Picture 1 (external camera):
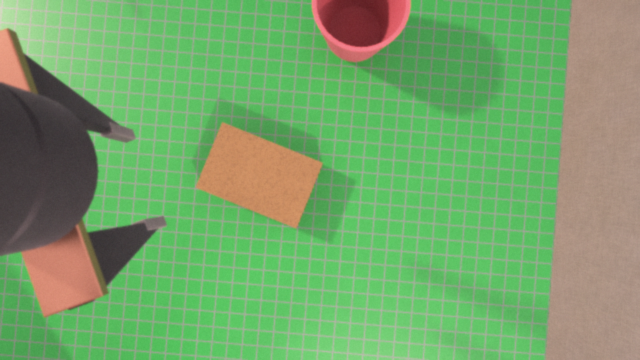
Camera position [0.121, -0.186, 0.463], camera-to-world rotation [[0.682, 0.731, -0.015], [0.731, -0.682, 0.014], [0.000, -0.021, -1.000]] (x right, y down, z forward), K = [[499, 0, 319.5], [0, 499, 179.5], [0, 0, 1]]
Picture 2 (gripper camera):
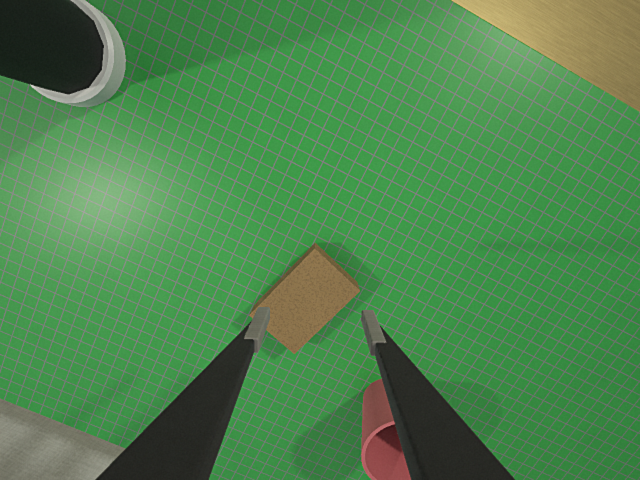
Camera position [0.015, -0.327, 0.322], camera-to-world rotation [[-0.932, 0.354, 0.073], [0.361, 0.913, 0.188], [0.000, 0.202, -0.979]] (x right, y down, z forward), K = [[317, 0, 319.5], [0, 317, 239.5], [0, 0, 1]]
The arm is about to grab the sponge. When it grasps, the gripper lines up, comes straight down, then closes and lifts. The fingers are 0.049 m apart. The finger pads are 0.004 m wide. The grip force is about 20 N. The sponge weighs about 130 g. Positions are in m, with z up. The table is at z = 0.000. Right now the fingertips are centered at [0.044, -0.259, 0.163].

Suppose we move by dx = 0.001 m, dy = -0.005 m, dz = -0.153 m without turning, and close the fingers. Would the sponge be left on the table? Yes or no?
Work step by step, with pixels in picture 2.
Open fingertips: [290, 243] and [339, 245]
Their height above the table: 0.010 m
Way in: clear.
The fingers overlap it by 0.017 m from their tips.
They only catch its edge, so the first finger pushes it aside.
Answer: Yes

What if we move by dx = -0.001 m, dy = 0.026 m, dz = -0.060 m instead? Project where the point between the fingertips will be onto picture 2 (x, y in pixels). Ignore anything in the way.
[330, 309]

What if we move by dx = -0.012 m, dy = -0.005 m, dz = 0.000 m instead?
[334, 298]

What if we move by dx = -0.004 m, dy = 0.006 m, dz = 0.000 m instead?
[327, 322]

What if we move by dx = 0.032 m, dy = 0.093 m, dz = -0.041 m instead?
[321, 416]
